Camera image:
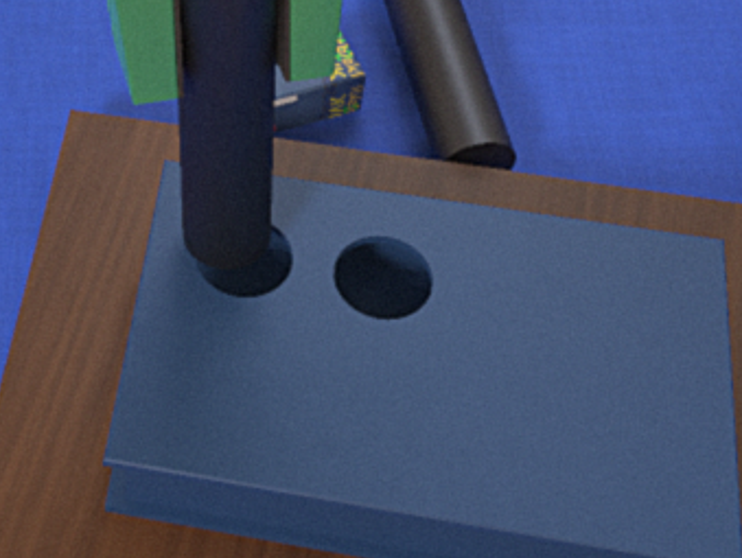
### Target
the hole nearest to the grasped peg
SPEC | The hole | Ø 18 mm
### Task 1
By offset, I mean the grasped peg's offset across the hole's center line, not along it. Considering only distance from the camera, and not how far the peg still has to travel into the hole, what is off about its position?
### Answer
It is too far from the camera

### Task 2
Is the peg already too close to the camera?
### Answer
No

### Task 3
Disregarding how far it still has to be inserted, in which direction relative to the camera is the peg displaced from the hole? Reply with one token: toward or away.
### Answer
away

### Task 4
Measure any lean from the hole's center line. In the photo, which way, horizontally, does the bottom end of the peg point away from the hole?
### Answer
Right

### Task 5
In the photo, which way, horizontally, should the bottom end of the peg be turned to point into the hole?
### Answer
Left

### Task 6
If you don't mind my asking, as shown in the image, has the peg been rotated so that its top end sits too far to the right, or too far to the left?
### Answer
Its top end sits 3° too far to the left.

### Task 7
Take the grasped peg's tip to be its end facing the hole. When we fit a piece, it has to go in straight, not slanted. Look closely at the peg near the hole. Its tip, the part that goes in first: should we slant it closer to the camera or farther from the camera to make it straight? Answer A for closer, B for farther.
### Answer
B

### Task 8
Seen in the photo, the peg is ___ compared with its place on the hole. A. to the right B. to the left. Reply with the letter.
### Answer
B

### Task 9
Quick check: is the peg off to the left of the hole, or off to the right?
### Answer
It's off to the left.

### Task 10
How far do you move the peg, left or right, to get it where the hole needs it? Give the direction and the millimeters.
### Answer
3.6 mm right
